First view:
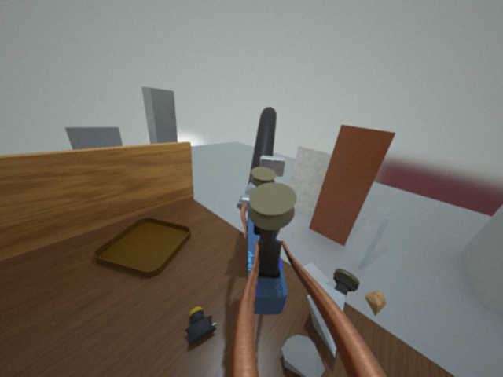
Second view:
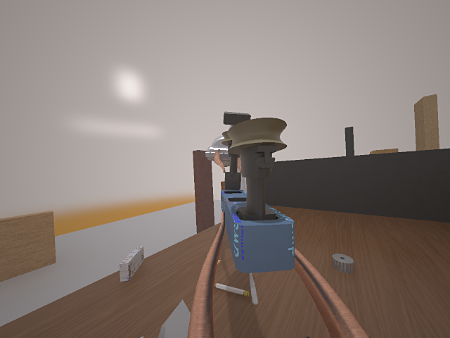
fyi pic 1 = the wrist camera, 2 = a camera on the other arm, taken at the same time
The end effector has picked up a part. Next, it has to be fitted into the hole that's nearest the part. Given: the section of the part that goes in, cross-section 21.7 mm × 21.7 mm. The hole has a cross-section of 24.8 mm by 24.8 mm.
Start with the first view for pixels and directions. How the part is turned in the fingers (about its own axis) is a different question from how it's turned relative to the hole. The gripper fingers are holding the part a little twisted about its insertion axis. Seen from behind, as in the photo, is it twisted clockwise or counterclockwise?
Clockwise

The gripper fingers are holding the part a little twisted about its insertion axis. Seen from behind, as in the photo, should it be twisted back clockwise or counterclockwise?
Counterclockwise

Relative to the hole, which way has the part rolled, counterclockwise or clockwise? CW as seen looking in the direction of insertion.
clockwise

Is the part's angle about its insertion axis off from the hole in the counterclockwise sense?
No.

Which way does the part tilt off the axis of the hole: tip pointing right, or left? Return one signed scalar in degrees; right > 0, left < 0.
3.1

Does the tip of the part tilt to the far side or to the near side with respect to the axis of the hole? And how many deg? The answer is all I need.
0.2° to the near side
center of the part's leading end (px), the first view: (267, 265)
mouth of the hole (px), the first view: (267, 267)
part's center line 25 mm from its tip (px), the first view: (269, 246)
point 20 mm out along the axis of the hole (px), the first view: (269, 252)
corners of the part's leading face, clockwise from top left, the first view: (259, 255), (279, 259), (276, 276), (255, 271)
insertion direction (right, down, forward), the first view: [-0.07, 0.89, 0.45]
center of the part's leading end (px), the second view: (232, 189)
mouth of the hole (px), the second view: (232, 192)
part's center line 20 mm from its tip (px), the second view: (233, 175)
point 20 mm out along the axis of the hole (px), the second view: (232, 178)
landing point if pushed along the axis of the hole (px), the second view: (232, 192)
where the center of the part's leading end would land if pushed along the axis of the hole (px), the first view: (267, 268)
